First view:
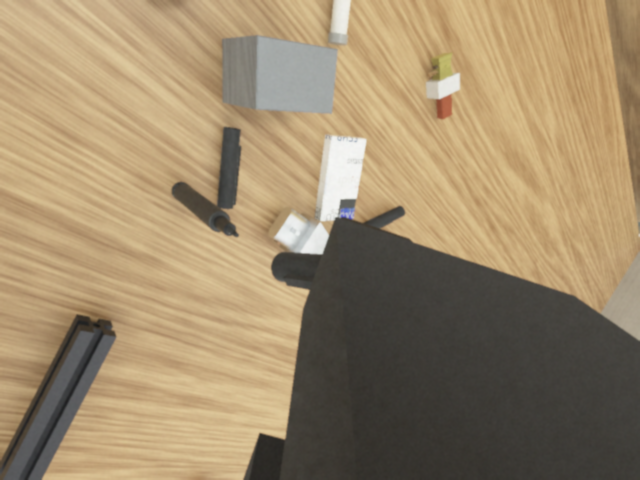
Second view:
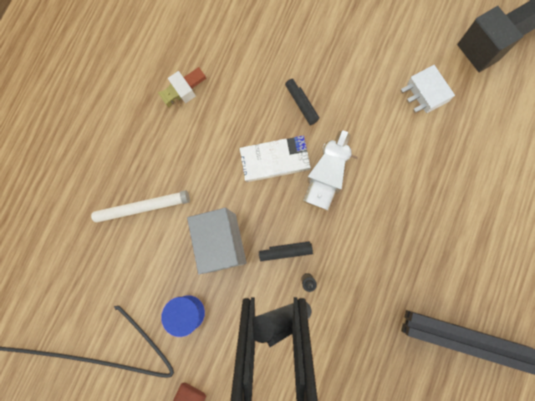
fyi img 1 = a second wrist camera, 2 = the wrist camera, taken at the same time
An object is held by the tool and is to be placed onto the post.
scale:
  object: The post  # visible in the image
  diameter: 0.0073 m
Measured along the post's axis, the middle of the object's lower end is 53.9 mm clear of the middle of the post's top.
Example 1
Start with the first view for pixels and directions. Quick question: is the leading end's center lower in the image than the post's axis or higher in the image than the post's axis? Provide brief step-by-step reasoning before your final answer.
Leading end at [283, 266], post at [236, 235]
Gap along the axis ≈ 53.9 mm
Pushed straight on, it lands at [224, 220]
Its miss has a component of 17.2 px toward the top of the picture
Scale that way ≈ 2.02 px/mm
Offset = 17.2 / 2.02 = 8.5 mm
=> higher

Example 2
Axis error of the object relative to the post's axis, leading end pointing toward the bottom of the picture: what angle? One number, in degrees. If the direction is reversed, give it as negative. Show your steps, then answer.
Leading end at [283, 266]
10 mm back along its center line: [300, 268]
If it were straight, that would be at [298, 278]
The difference has a component of 8.0 px toward the top of the picture
At about 2.63 px/mm, that's 8.0 / 2.63 = 3.0 mm
Its back end leans asin(3.0 / 10) = 17° that way, so its leading end points toward the bottom of the picture
=> +17

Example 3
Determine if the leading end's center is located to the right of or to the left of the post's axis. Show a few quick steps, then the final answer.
Leading end at [283, 266], post at [236, 235]
Gap along the axis ≈ 53.9 mm
Pushed straight on, it lands at [224, 220]
Its miss has a component of 11.0 px to the left
Scale that way ≈ 2.1 px/mm
Offset = 11.0 / 2.1 = 5.2 mm
=> left

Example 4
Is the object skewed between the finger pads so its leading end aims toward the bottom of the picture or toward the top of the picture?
down

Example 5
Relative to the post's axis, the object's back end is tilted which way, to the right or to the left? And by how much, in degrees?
right, 6°

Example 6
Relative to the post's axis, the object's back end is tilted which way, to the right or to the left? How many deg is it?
right, 6°
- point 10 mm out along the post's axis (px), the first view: [246, 242]
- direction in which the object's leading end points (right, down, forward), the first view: [-0.64, -0.03, 0.77]
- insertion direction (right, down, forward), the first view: [-0.58, -0.35, 0.73]
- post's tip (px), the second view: [310, 287]
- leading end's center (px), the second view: [302, 310]
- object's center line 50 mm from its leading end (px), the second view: [262, 328]
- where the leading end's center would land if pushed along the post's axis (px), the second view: [301, 298]
